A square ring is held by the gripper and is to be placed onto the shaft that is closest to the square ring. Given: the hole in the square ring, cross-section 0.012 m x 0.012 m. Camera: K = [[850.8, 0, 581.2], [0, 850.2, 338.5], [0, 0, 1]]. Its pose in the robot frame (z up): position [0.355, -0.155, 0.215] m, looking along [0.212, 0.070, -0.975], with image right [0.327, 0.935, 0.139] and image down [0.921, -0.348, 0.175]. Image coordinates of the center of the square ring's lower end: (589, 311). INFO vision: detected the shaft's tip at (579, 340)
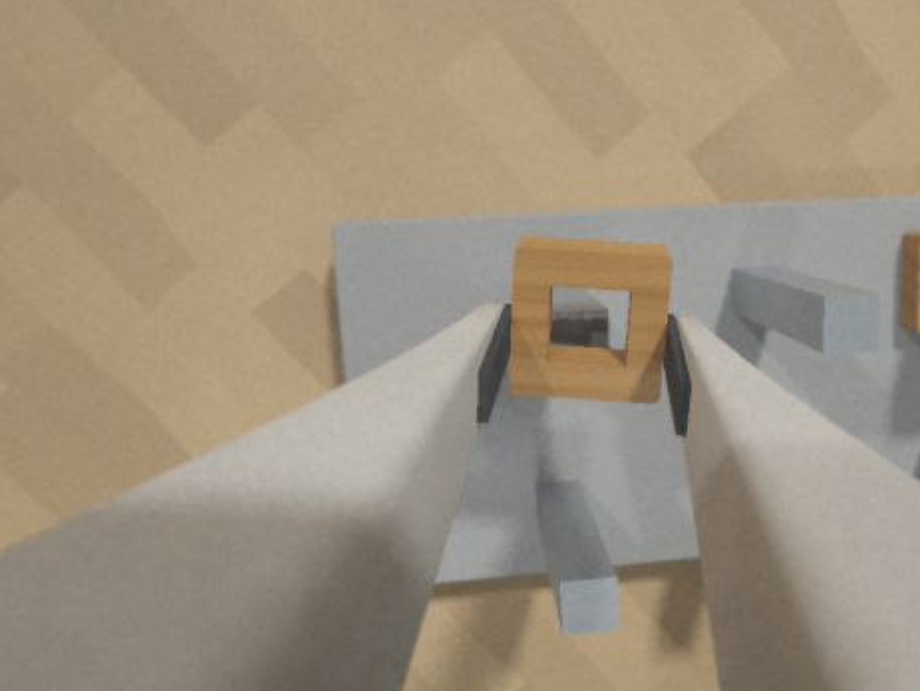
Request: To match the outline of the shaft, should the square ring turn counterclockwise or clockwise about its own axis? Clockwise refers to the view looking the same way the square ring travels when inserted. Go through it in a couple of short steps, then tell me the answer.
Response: Across its leading end, its midline runs from (517, 306) to (662, 316)
Matched to the shaft, that would run from (517, 312) to (663, 309)
So it's rolled about 5° clockwise
Answer: counterclockwise
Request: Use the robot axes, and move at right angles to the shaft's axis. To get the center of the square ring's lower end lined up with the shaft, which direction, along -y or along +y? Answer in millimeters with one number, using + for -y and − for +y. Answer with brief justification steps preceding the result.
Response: Move right ≈ -0.7 mm, along [0.33, 0.94, 0.00]
Move down in the image ≈ 6.0 mm, along [0.94, -0.33, 0.00]
y: -0.7 × 0.94 + 6.0 × -0.33 = -2.6 mm
Answer: 2.6
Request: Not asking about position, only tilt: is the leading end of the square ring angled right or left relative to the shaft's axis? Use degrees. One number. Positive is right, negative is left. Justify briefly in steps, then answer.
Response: Leading end at (589, 311)
10 mm back along its center line: (588, 331)
If it were straight, that would be at (599, 321)
The difference has a component of 11.2 px left
At about 6.73 px/mm, that's 11.2 / 6.73 = 1.7 mm
Its back end leans asin(1.7 / 10) = 10° that way, so its leading end points right
Answer: 10
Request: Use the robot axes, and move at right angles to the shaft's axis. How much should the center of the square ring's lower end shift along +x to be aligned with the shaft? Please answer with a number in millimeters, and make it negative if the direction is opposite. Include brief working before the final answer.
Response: Move right ≈ -0.7 mm, along [0.33, 0.94, 0.00]
Move down in the image ≈ 6.0 mm, along [0.94, -0.33, 0.00]
x: -0.7 × 0.33 + 6.0 × 0.94 = 5.4 mm
Answer: 5.4
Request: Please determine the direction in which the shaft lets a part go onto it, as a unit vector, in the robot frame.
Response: [0.00, 0.00, -1.00]
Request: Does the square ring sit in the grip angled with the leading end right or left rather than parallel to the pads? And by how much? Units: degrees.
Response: 0 degrees
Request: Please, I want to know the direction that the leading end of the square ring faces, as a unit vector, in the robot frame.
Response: [-0.09, 0.21, -0.97]
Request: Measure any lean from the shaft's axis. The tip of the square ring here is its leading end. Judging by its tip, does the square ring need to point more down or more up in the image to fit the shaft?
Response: down
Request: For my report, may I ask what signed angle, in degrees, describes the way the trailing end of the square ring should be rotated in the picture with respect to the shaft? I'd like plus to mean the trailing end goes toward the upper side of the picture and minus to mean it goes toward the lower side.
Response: +9°
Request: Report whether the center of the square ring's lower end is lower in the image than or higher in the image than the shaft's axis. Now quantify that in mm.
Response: 6.0 mm higher
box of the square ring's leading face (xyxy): [514, 234, 669, 383]
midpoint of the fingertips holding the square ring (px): (588, 329)
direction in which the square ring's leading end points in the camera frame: [0.03, -0.32, 0.95]
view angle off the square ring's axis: 17 degrees
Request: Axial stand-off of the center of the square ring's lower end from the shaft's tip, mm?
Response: Hard to tell from nearly end-on: probably 0 to 14 mm. A side view would help.
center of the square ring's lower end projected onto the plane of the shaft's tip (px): (583, 305)
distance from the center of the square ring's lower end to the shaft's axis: 6.1 mm
